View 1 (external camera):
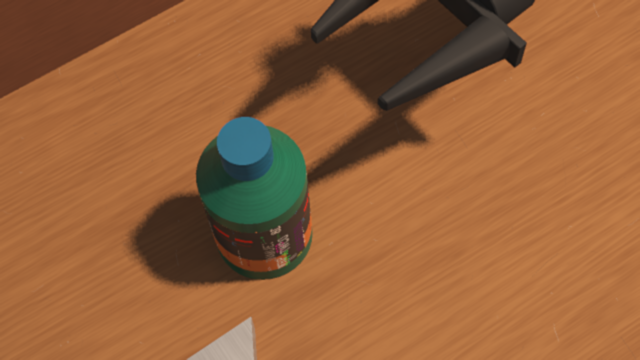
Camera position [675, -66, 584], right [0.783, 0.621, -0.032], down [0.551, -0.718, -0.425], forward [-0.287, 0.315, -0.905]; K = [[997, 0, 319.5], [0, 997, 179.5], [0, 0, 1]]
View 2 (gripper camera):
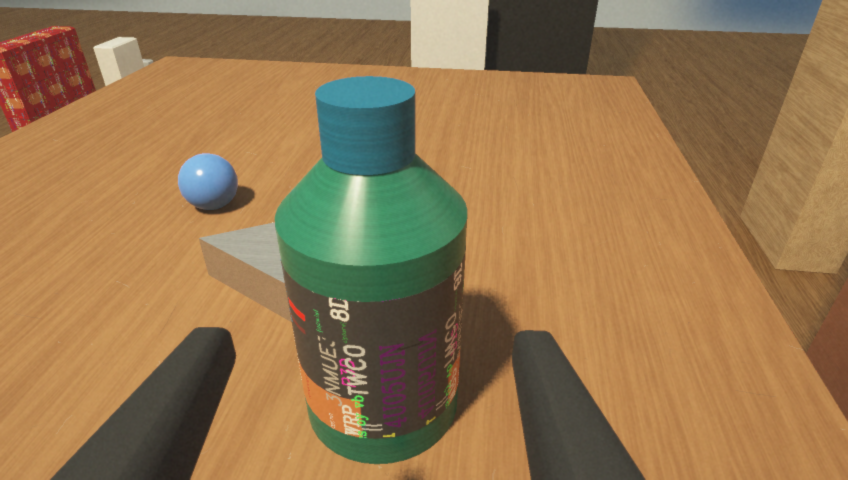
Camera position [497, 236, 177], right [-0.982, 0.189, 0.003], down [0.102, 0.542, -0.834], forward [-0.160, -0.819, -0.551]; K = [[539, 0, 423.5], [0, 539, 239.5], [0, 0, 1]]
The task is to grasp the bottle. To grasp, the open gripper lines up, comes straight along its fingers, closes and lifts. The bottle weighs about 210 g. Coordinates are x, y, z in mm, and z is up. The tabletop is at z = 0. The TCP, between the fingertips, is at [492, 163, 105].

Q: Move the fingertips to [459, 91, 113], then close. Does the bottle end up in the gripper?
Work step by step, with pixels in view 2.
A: Open fingertips: [368, 140] and [543, 142]
Their height above the table: 113 mm
Way in: a finger hits the bottle at [364, 171].
Answer: No

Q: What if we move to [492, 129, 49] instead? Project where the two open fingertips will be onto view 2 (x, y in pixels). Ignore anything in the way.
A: [281, 401] and [457, 403]
